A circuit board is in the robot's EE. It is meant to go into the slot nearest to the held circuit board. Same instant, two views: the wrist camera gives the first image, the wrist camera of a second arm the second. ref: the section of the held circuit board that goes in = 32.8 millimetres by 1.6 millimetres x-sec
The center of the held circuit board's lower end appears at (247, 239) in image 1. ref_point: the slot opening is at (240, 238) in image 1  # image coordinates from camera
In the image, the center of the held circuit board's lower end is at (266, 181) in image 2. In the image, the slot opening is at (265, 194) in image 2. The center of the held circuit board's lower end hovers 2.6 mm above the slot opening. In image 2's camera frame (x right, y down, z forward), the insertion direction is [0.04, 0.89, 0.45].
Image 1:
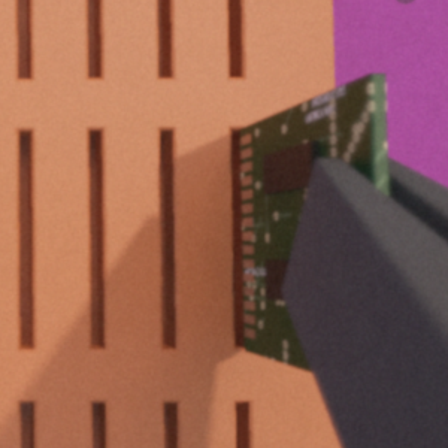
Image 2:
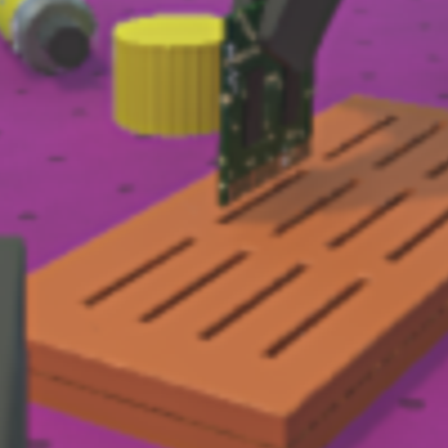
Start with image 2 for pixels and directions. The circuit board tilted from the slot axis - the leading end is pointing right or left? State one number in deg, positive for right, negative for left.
0
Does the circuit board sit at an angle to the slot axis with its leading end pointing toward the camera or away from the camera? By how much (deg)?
0°
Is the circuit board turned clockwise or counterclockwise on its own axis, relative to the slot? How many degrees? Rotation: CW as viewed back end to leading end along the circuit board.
0°
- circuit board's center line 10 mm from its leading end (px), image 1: (277, 237)
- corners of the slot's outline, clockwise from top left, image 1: (231, 128), (244, 128), (249, 349), (235, 349)
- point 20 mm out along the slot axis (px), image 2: (269, 89)
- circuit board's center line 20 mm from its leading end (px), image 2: (270, 75)
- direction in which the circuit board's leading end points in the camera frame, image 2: [0.04, 0.89, 0.46]
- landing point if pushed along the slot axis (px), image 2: (265, 194)
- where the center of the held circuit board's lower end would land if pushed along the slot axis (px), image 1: (240, 239)
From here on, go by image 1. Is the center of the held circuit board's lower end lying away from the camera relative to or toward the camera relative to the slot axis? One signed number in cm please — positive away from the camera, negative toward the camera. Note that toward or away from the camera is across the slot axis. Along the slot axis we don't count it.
0.00
